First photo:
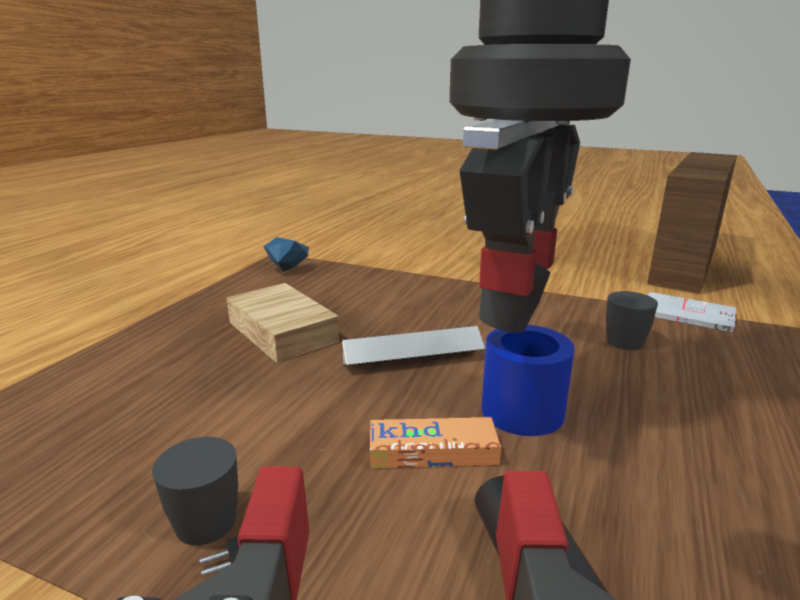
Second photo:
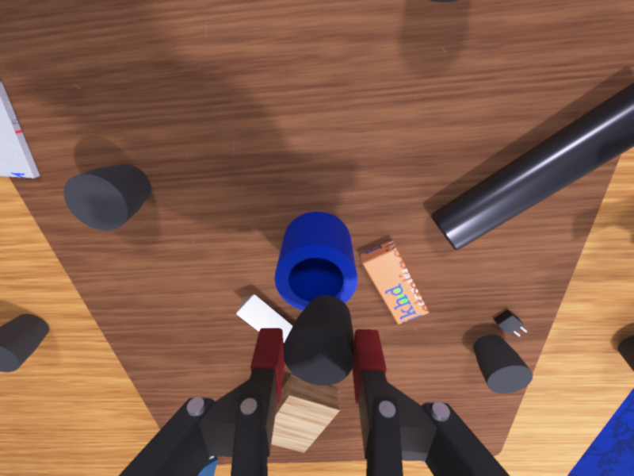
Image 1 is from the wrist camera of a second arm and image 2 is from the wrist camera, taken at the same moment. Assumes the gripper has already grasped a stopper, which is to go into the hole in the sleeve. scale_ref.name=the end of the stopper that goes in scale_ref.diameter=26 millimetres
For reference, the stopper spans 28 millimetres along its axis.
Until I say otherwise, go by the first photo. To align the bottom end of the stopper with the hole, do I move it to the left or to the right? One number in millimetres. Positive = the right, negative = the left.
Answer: 13.1
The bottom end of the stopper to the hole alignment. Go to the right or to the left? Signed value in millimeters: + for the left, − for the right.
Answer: -13.1
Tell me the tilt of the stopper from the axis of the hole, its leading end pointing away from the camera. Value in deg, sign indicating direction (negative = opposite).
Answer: -7
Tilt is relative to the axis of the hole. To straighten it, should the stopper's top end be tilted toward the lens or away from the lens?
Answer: Toward the lens, 7 degrees.
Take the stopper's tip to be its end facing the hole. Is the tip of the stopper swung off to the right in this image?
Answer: No.
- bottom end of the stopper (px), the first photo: [501, 322]
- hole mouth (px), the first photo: [529, 342]
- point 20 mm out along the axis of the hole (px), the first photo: [533, 302]
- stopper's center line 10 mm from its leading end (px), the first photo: [508, 302]
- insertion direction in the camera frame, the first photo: [0.00, 0.92, 0.39]
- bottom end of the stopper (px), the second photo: [328, 315]
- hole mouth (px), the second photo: [316, 281]
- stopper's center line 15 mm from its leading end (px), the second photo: [322, 335]
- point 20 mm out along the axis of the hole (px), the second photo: [315, 310]
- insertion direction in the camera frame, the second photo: [0.02, -0.48, 0.88]
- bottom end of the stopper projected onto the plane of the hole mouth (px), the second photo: [327, 300]
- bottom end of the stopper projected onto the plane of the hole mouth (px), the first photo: [500, 342]
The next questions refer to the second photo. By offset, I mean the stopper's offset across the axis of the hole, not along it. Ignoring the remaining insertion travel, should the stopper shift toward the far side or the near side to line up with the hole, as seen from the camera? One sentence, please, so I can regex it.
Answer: It should shift toward the near side.
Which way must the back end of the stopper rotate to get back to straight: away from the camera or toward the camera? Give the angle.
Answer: Away from the camera, 9°
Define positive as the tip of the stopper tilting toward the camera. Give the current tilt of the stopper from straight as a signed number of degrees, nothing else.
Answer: -9
